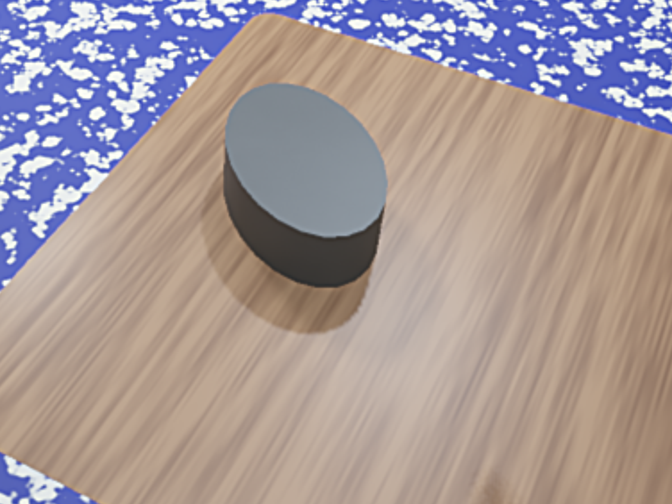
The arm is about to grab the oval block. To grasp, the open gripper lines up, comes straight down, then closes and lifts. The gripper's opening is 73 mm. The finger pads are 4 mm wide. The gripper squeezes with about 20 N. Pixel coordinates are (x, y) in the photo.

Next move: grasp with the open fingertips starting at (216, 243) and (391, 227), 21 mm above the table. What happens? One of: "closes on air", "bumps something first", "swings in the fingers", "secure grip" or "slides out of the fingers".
slides out of the fingers
